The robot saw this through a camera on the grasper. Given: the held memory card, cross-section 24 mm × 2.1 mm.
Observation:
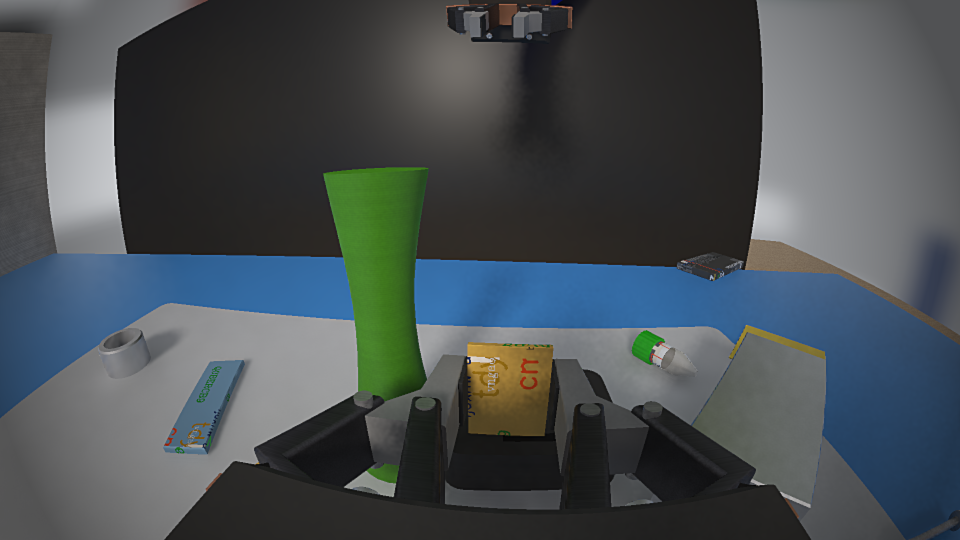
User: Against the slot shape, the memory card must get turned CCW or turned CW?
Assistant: CCW

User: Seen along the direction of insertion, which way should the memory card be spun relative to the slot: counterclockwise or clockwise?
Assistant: It should be spun counterclockwise.

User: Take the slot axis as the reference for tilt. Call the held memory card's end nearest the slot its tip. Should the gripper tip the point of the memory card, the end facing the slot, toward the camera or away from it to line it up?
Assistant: Away from it

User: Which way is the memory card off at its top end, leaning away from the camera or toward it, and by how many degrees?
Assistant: Away from the camera, 4°

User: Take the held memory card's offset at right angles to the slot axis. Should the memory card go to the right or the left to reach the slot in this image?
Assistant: The right

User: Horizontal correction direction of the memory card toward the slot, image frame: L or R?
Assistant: R

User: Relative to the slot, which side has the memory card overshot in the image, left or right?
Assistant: Left

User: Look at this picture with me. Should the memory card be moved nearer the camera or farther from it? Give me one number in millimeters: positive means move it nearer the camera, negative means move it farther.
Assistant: -3.8 mm
